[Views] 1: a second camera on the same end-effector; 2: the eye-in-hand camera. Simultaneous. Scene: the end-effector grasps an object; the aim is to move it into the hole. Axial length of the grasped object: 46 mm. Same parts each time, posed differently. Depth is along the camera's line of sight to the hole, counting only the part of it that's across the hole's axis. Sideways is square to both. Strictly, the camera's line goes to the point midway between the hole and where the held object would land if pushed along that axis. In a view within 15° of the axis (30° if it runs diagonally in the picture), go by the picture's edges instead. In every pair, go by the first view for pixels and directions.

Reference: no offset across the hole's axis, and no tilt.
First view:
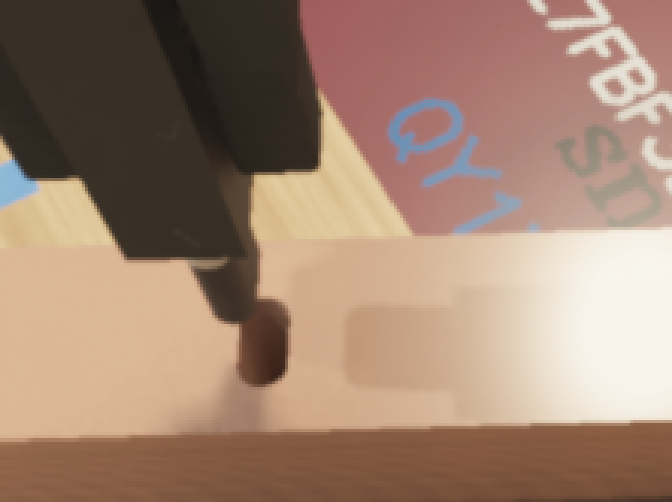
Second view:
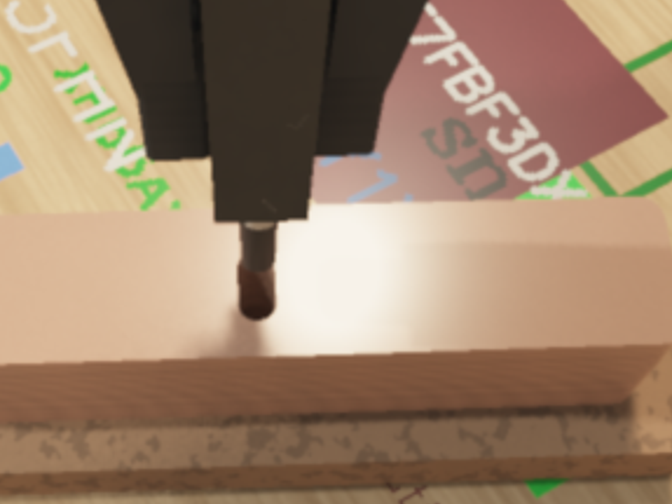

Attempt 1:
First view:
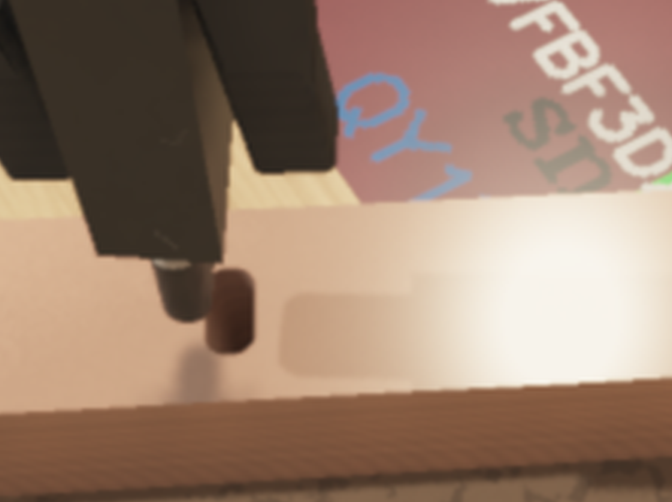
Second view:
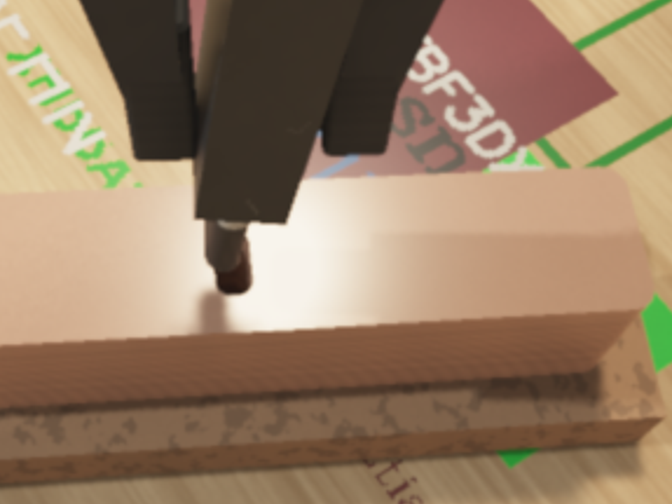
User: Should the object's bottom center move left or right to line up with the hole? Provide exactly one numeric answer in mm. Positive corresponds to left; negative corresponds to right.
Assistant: -2.6

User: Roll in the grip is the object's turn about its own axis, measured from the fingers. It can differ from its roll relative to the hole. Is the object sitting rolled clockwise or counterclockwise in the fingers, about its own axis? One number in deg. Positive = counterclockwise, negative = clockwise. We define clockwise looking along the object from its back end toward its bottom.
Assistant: 0

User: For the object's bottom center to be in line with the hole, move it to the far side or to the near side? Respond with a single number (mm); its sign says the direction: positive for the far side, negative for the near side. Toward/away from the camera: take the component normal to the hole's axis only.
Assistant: +1.8

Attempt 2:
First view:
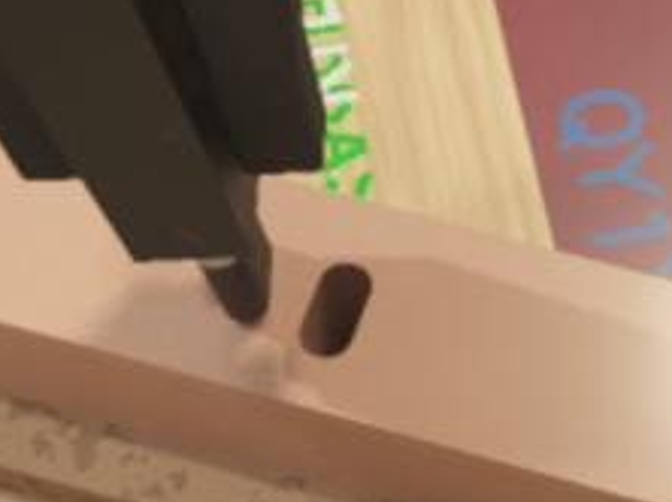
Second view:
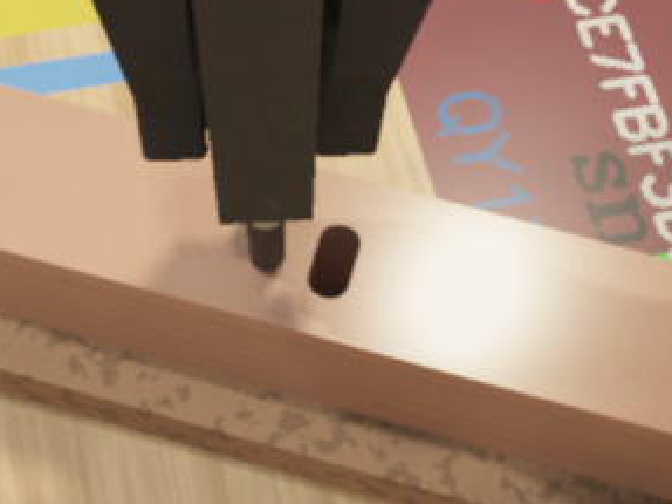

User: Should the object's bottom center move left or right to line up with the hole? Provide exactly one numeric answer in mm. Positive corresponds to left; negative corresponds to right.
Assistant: -6.9

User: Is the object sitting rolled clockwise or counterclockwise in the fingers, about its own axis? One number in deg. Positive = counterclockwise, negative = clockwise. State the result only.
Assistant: 0

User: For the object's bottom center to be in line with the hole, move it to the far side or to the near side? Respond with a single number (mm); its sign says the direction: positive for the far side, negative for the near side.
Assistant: -5.6

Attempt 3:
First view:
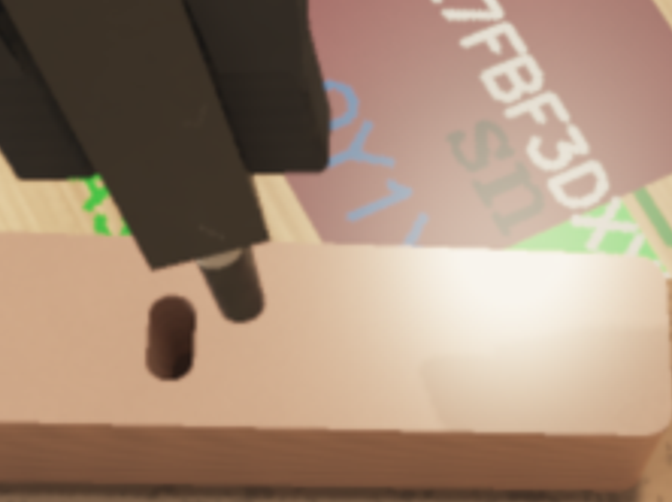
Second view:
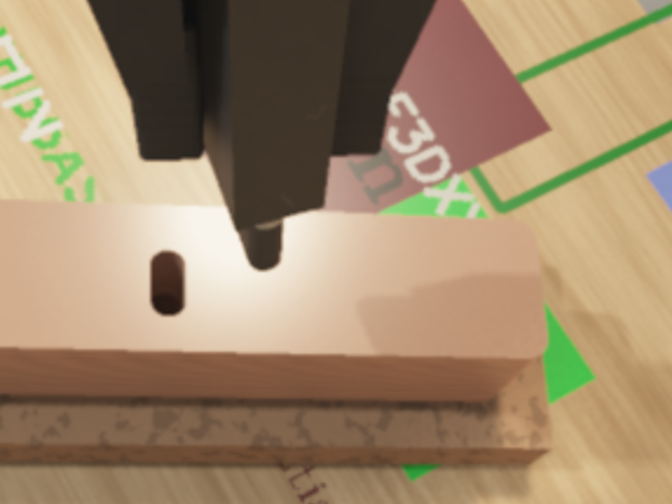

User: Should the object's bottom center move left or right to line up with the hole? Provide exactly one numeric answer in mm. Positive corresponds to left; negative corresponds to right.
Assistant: +8.1

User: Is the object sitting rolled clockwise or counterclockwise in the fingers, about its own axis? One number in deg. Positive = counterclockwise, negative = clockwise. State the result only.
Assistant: +15

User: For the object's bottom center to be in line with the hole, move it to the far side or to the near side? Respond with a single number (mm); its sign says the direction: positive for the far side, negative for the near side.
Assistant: +7.4
